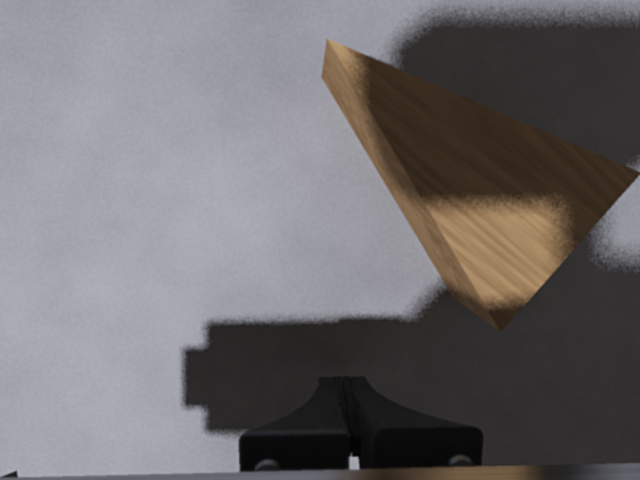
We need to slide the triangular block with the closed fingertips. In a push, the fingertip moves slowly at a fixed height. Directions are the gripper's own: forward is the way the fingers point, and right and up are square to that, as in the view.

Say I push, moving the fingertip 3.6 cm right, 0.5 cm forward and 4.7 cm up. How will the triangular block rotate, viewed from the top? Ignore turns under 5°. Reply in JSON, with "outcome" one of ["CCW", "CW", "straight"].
{"outcome": "CCW"}

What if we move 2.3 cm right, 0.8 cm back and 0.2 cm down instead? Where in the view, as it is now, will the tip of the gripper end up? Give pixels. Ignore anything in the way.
(427, 402)

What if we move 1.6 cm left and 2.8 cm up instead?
(285, 291)
